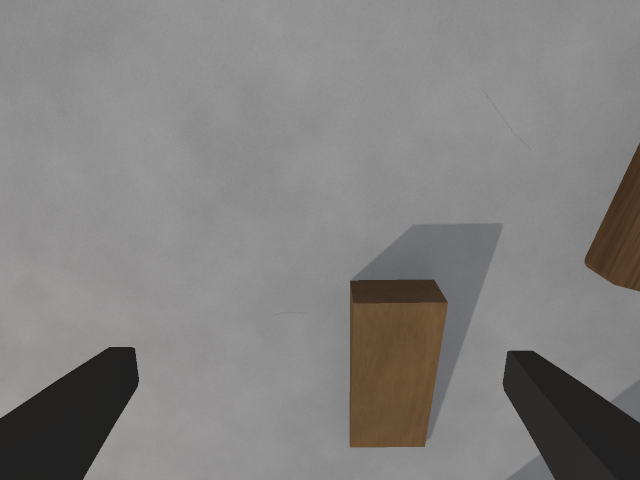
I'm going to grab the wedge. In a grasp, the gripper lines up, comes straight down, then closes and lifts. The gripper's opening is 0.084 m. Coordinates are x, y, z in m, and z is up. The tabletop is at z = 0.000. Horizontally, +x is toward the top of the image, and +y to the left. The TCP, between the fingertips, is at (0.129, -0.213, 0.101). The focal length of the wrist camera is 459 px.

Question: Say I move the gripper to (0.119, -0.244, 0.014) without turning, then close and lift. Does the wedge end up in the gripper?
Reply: No.

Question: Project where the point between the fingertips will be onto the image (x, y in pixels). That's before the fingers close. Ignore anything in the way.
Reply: (394, 268)

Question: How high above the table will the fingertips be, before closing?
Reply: 0.014 m
